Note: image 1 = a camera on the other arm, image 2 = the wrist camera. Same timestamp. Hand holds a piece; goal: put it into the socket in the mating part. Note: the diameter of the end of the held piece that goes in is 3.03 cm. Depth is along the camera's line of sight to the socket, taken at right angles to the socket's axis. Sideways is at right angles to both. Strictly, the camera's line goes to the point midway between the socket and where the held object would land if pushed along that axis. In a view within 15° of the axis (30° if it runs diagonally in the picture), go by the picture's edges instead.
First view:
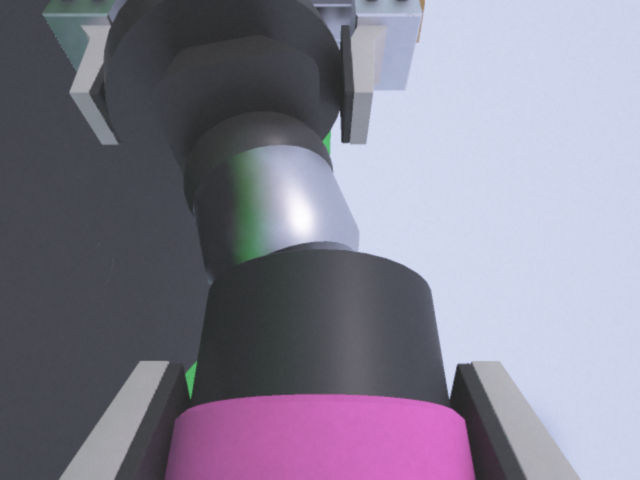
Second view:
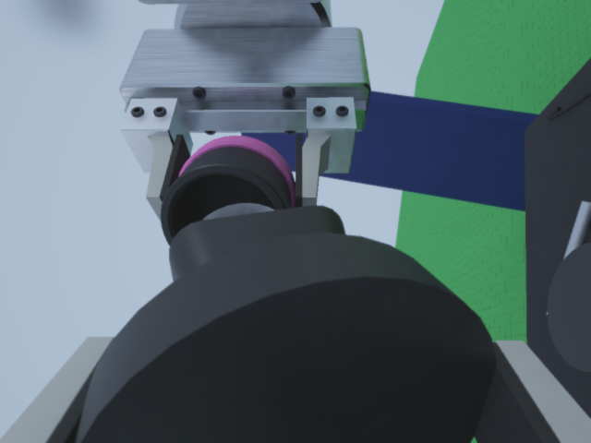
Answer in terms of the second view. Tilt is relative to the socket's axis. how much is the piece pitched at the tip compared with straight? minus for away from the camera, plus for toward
-7.7°

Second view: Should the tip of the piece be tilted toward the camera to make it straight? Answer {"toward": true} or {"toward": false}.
{"toward": true}

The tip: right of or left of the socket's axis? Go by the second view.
Right

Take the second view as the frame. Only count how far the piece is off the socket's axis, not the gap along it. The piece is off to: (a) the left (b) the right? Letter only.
b

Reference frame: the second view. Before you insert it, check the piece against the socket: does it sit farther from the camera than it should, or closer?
Farther

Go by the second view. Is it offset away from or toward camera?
Away
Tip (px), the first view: [293, 281]
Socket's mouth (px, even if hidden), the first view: [320, 303]
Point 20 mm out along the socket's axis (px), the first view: [320, 209]
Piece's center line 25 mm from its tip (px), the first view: [261, 183]
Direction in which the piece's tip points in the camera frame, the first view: [0.32, 0.81, -0.50]
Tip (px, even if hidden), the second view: [239, 247]
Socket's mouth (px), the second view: [224, 226]
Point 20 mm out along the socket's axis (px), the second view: [208, 264]
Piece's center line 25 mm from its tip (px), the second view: [258, 301]
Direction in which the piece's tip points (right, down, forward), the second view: [-0.30, -0.41, 0.86]
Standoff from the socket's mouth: 5.9 mm
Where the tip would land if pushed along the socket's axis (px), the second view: [243, 237]
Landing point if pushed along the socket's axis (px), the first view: [292, 310]

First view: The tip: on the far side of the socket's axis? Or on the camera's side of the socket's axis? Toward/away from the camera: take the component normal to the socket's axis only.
Far side
